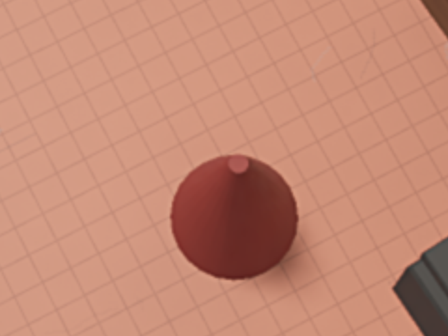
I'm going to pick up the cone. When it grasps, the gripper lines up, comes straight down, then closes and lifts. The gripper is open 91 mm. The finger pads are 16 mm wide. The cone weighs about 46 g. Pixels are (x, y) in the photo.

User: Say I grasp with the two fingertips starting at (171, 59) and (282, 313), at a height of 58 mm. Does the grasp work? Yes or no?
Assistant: Yes
